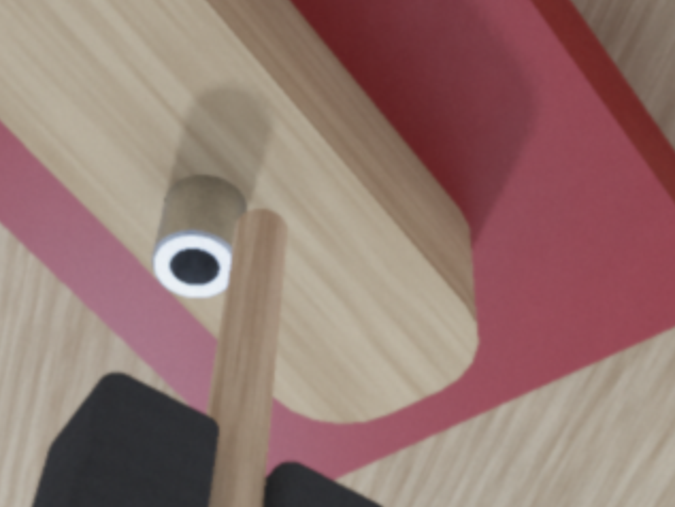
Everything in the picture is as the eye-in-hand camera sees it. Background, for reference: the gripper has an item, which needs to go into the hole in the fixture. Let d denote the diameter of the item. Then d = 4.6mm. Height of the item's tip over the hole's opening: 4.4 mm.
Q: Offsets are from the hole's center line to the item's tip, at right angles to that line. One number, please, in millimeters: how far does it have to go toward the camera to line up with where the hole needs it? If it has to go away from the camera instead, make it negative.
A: -9.3 mm
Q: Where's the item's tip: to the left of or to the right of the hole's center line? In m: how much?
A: 0.0054 m right
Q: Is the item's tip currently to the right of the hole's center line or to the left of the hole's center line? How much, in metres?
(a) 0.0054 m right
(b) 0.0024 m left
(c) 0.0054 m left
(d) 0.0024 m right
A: a
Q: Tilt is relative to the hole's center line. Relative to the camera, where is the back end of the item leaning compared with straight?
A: Toward the camera
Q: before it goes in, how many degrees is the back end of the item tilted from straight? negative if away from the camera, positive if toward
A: +6°
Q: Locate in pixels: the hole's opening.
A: x=194, y=267
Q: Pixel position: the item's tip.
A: x=261, y=230
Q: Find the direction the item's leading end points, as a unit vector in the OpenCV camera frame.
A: [0.00, -0.42, 0.91]
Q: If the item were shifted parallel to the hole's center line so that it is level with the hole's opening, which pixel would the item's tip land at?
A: x=265, y=198
